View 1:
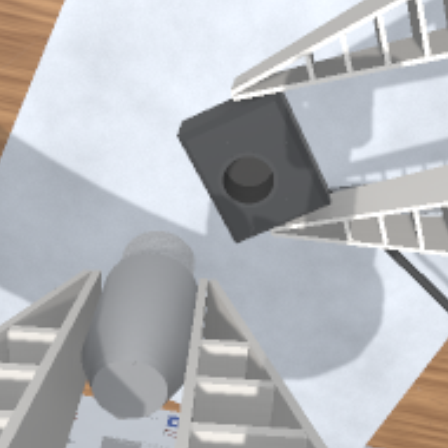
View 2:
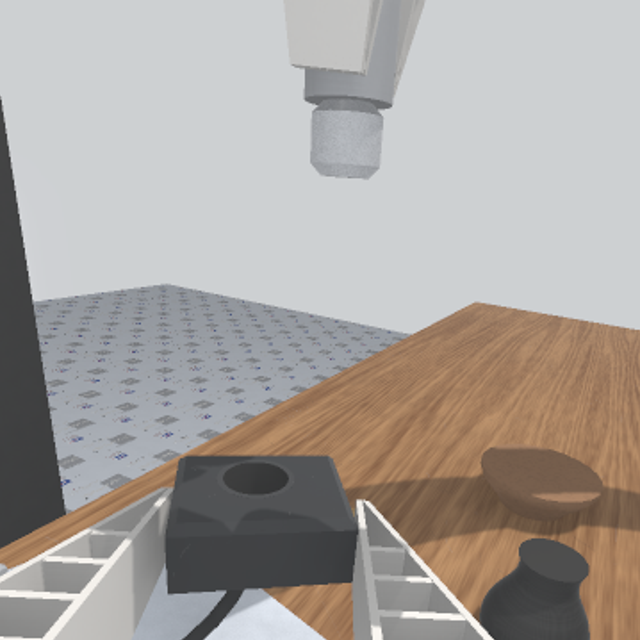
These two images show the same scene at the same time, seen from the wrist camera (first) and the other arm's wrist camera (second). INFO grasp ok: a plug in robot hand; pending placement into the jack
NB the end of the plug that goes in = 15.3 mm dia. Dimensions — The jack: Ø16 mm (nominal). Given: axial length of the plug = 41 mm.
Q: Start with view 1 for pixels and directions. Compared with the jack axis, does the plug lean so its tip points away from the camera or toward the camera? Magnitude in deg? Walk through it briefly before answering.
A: If it were straight, the plug would be seen about 30° from end-on
It's seen about 32° from end-on
Its tail end leans 32 - 30 = 2° away from the camera, so its tip points toward the camera
=> 2 degrees toward
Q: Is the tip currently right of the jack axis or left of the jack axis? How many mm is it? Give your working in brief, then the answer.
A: Tip at (160, 256), jack at (248, 180)
Gap along the axis ≈ 69.7 mm
Pushed straight in, it lands at (190, 146)
Its miss has a component of 62.6 px left
Scale that way ≈ 3.23 px/mm
Offset = 62.6 / 3.23 = 19.4 mm
=> 19.4 mm left
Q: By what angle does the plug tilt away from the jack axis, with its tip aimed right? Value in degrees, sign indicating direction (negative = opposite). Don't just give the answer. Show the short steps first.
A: Tip at (160, 256)
30 mm back along its center line: (139, 345)
If it were straight, that would be at (137, 340)
The difference has a component of 3.2 px right
At about 5.77 px/mm, that's 3.2 / 5.77 = 0.6 mm
Its tail end leans asin(0.6 / 30) = 1° that way, so its tip points left
=> -1
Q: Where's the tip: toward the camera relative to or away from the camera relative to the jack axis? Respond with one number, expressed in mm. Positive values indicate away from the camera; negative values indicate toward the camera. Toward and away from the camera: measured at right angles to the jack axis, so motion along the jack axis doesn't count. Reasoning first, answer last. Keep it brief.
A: View 1: tip at (160, 256), jack at (248, 180)
View 2: tip at (344, 177), jack at (256, 477)
Let g be the gap along the axis, d the offset away from view 1's camera, and s the offset to the right in view 1
s ≈ -19.4 mm
In view 1 it looks 17.1 mm out along the axis: 0.39 g + 0.92 d + 0.11 s = 17.1
In view 2 it looks 66.4 mm out along the axis: 0.86 g + 0.26 d - 0.43 s = 66.4
Solving: g = 70.2 mm, d = -8.8 mm
=> -8.8
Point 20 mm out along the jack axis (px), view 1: (247, 207)
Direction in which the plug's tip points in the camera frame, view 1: [-0.01, -0.43, 0.90]
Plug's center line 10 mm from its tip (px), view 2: (347, 125)
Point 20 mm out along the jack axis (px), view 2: (258, 403)
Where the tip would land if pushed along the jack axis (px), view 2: (320, 456)
